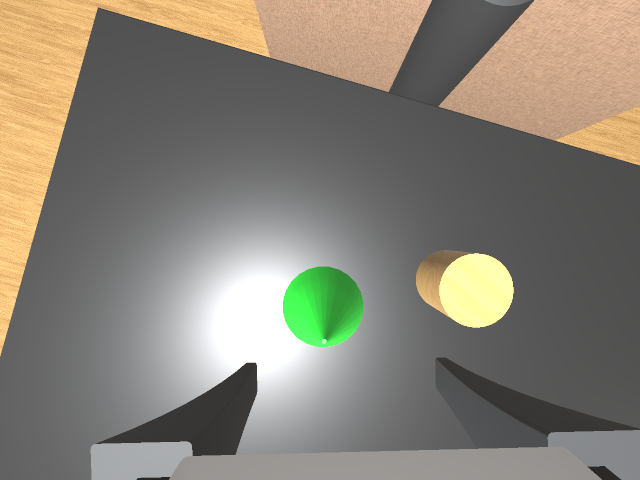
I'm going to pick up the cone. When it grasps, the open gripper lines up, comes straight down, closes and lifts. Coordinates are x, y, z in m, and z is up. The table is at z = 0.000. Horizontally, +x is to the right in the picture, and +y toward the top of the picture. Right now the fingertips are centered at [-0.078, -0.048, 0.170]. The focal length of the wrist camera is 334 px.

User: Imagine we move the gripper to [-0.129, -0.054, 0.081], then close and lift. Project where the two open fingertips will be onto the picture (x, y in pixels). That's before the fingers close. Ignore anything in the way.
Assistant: [209, 333] and [322, 330]

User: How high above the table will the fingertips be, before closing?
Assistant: 0.081 m

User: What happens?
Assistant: A finger hits the cone on the way in.
